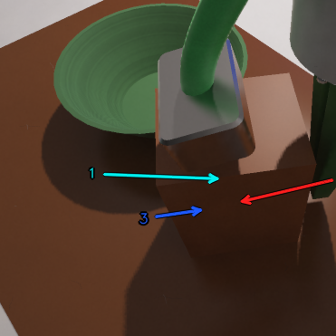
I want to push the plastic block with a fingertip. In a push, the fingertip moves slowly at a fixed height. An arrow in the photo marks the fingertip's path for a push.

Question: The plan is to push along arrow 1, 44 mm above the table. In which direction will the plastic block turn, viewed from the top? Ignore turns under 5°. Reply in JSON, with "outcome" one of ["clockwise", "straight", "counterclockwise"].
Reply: {"outcome": "straight"}
